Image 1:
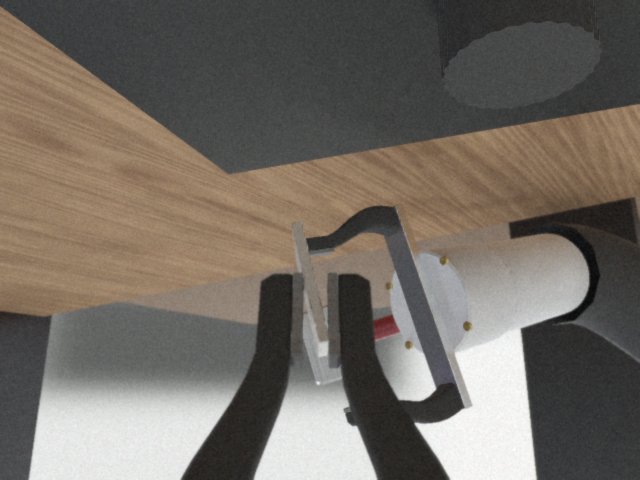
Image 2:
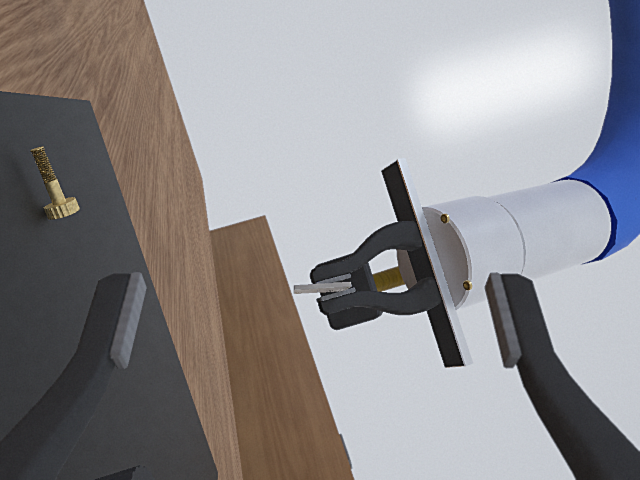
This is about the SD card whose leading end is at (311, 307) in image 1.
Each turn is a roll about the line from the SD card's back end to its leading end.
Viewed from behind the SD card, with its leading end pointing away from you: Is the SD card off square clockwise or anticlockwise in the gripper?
Anticlockwise
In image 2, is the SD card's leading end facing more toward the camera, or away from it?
Toward
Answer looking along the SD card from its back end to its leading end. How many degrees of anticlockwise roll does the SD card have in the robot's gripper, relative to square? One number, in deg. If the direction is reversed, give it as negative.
13.1
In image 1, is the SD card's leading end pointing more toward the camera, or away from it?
Away
